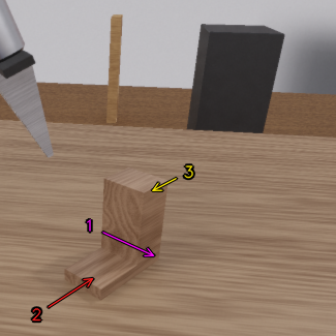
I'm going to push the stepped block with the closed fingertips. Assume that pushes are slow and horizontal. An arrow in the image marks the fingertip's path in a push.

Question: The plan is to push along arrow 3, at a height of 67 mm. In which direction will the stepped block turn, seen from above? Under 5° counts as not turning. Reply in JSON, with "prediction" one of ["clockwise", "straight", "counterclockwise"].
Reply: {"prediction": "clockwise"}
